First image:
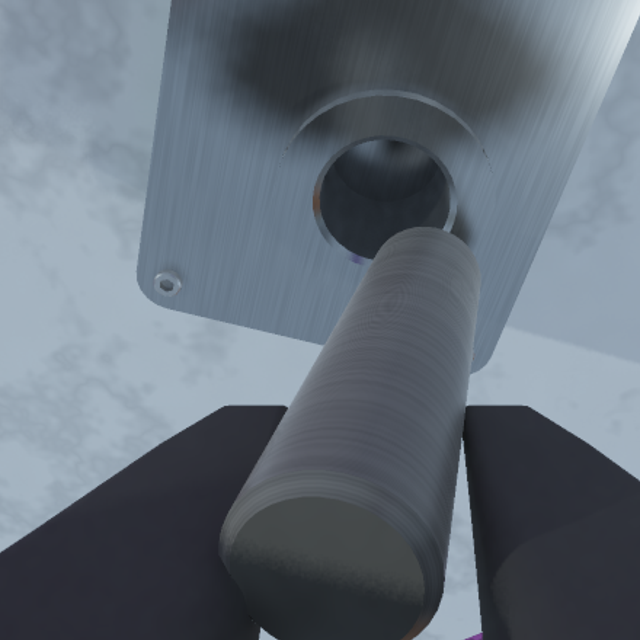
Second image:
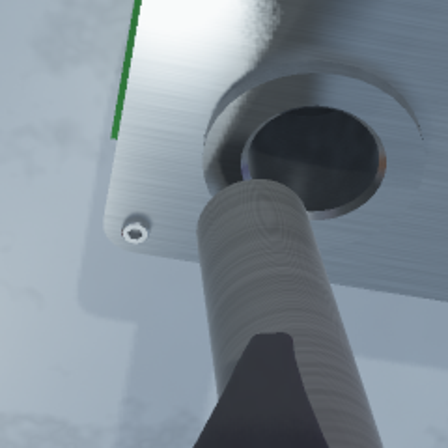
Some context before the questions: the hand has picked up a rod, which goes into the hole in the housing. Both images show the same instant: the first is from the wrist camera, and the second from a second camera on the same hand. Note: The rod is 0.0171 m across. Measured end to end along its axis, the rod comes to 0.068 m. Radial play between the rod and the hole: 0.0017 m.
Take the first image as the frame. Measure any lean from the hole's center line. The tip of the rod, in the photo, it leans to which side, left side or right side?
right
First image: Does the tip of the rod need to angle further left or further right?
Further left
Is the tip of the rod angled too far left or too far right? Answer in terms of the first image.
Too far right
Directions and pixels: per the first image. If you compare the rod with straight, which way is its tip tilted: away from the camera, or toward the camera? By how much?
Away from the camera, 10 degrees
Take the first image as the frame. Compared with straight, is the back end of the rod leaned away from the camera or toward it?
Toward the camera
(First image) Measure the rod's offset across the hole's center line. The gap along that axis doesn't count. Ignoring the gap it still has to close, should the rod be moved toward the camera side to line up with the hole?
Yes
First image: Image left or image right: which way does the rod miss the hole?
Image right
